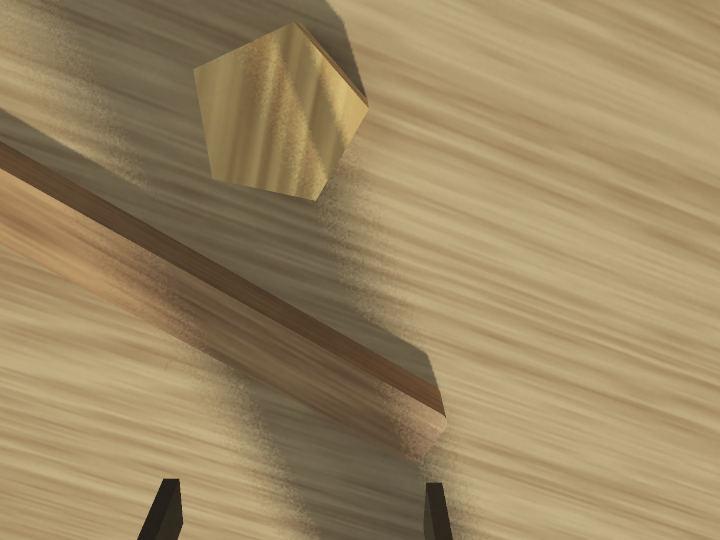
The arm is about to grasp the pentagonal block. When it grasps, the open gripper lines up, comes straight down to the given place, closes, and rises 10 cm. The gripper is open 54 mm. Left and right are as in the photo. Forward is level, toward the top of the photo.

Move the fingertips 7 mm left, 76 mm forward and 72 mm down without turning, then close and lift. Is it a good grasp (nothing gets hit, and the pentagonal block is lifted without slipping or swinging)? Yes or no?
Yes
